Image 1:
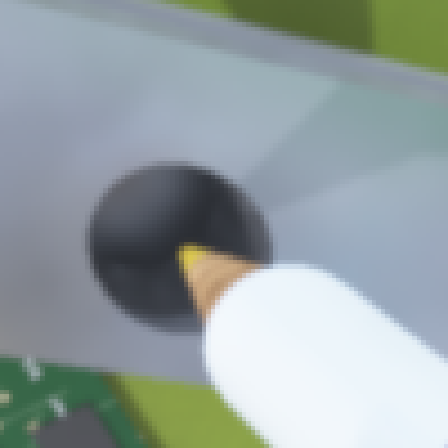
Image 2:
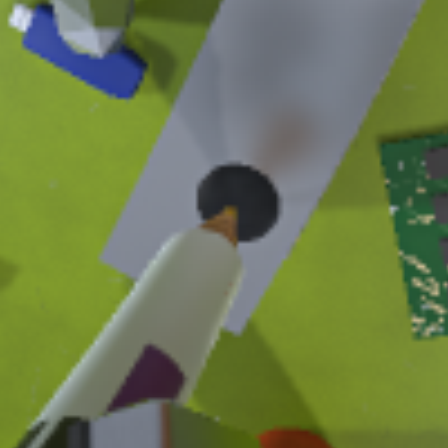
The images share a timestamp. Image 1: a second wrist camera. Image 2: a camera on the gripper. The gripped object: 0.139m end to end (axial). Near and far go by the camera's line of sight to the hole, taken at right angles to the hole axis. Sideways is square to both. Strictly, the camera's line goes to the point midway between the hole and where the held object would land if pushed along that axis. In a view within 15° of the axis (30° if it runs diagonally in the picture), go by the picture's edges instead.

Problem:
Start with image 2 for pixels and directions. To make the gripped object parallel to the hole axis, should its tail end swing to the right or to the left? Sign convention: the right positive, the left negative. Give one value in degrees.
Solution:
-2
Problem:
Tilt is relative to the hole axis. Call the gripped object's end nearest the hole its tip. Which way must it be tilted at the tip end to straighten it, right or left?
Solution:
right
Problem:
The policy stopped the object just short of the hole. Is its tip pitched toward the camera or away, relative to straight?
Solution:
Its tip is pitched away from the camera.
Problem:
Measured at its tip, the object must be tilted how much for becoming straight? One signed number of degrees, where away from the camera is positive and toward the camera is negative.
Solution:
-8°
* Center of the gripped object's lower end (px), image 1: [188, 255]
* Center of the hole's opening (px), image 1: [182, 250]
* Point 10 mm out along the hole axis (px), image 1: [197, 267]
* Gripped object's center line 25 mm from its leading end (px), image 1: [263, 322]
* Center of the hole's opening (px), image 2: [237, 203]
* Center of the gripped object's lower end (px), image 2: [231, 211]
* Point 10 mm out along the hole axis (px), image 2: [224, 222]
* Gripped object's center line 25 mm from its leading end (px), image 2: [208, 252]
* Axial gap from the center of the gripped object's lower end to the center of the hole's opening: 4.3 mm
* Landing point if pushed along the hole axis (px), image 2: [236, 203]
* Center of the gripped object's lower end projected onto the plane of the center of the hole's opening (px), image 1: [182, 248]
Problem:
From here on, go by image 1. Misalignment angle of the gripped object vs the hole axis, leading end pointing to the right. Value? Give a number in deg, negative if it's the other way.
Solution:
-6
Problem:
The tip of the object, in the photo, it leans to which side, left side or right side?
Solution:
left
